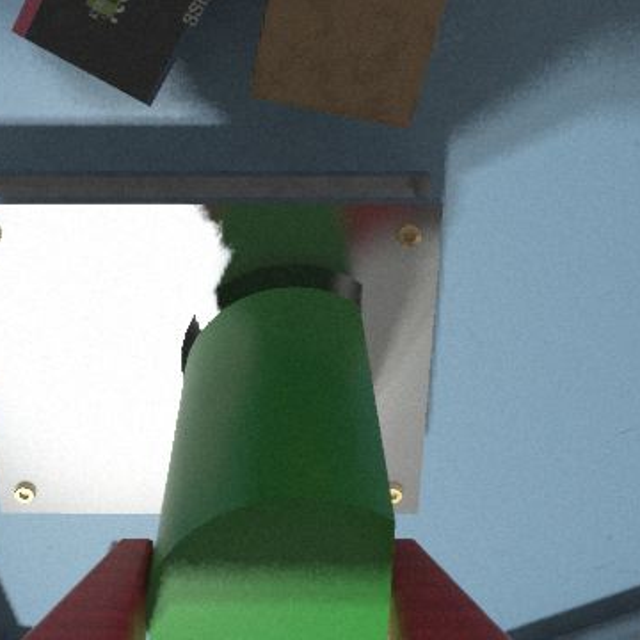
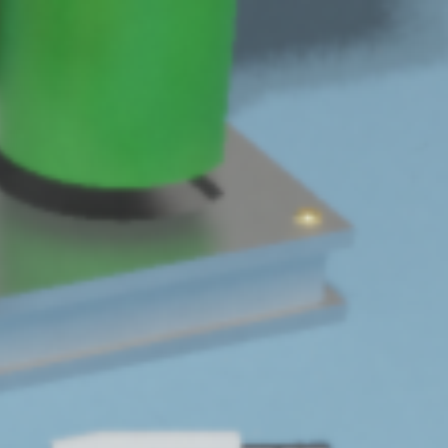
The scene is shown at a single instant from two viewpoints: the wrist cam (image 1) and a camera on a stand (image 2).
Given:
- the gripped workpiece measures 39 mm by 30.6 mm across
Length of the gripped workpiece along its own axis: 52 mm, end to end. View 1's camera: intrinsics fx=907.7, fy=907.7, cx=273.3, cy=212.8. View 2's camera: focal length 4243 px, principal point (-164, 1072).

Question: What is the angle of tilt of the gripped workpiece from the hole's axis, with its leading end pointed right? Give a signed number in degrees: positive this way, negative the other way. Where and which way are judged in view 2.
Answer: 0
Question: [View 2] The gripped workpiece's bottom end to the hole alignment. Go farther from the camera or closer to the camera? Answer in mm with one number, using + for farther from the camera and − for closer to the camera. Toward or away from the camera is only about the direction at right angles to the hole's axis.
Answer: 0.4
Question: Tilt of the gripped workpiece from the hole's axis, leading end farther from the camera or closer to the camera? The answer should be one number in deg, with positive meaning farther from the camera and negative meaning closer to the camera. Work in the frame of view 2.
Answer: 0
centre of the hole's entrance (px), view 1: (292, 364)
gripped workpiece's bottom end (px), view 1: (294, 383)
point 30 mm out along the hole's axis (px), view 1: (295, 473)
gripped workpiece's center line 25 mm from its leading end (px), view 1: (296, 478)
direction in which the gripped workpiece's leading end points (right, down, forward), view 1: [0.01, -0.40, 0.92]
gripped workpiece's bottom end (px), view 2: (113, 132)
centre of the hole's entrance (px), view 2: (108, 163)
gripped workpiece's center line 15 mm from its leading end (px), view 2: (119, 43)
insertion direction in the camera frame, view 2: [-0.02, 0.79, 0.61]
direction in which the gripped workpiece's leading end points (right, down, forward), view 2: [-0.02, 0.79, 0.61]
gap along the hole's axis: 5.4 mm
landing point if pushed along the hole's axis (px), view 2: (111, 164)
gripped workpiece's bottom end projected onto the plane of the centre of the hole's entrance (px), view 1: (293, 366)
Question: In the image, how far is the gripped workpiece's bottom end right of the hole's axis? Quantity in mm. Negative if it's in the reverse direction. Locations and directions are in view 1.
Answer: 0.1
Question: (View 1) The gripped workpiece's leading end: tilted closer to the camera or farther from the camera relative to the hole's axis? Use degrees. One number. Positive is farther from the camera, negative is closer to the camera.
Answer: 0
